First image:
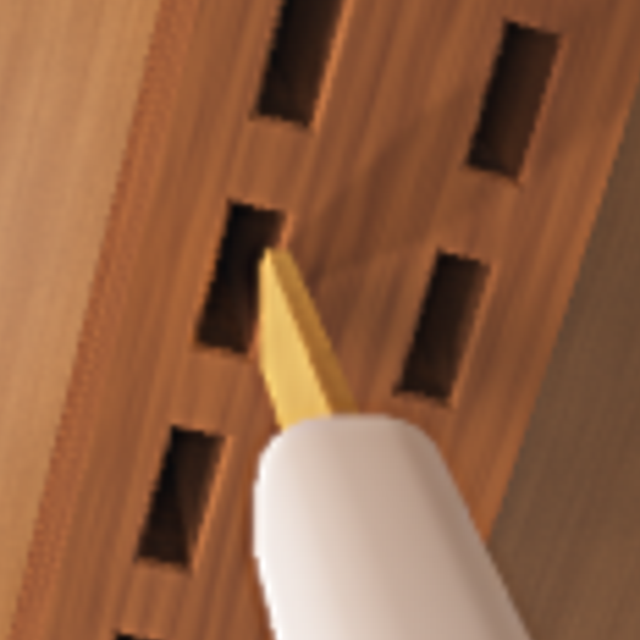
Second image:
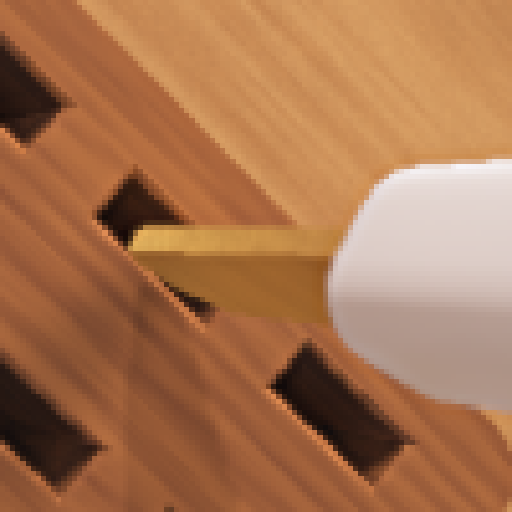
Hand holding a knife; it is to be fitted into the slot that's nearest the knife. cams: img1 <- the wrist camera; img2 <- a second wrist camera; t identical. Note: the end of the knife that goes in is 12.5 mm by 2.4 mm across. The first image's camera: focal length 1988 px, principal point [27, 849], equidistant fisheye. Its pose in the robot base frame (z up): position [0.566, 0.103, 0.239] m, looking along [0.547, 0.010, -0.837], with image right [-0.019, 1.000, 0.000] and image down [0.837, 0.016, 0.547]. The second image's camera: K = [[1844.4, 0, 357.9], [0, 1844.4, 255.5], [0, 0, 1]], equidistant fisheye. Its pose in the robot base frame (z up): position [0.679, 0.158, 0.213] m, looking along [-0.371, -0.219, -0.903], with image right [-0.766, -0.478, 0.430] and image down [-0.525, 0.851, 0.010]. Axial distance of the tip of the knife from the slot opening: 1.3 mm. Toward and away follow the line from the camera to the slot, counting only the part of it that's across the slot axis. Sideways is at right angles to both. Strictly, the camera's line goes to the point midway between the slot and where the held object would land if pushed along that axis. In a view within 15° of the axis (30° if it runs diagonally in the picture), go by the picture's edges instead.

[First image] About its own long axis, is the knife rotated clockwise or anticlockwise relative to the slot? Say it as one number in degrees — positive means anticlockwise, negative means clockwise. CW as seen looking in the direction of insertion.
+13

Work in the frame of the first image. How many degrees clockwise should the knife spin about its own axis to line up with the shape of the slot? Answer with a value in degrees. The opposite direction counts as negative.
+13

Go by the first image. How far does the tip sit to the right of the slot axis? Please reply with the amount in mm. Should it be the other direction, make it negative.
+2.3

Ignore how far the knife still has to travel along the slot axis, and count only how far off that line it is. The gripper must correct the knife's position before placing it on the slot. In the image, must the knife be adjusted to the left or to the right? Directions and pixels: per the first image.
To the left

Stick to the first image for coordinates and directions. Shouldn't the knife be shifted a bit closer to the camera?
Yes

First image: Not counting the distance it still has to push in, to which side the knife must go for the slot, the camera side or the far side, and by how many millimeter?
To the camera side, 1.3 mm.
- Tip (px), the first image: [267, 288]
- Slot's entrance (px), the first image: [241, 280]
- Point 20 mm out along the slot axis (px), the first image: [262, 340]
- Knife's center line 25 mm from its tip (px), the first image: [296, 366]
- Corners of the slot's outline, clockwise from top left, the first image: [232, 202], [288, 215], [249, 357], [195, 345]
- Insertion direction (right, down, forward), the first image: [0.00, -0.55, 0.84]
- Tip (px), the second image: [159, 271]
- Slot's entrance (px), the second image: [171, 250]
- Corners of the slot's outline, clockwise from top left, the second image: [134, 173], [244, 282], [207, 326], [95, 217]
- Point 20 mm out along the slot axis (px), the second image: [245, 252]
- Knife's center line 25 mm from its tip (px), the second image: [255, 276]
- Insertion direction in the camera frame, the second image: [-0.43, -0.01, 0.90]
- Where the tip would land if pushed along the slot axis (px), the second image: [155, 270]
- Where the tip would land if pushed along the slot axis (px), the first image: [265, 284]
